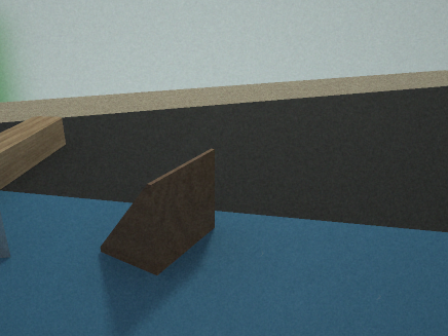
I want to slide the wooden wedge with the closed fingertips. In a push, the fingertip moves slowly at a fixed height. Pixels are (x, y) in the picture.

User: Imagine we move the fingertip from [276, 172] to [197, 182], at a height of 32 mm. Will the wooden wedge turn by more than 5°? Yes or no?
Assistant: Yes
